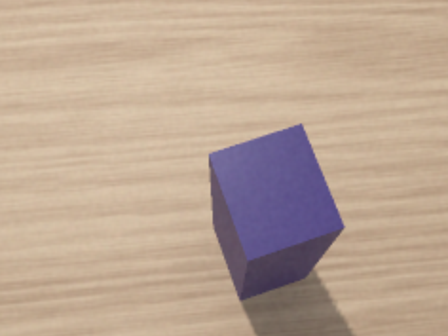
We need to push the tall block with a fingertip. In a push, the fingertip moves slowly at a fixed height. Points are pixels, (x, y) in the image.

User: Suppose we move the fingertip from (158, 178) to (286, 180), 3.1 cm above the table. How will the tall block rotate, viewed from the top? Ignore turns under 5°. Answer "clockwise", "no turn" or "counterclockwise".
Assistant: clockwise
